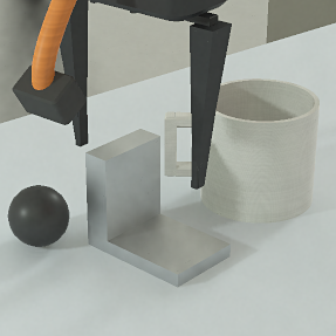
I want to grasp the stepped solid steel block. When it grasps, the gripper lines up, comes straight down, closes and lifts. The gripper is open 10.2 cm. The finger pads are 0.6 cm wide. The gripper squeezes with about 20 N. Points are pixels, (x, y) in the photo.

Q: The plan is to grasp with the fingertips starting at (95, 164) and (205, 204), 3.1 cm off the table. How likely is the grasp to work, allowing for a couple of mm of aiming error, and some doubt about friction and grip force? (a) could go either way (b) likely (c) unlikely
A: a
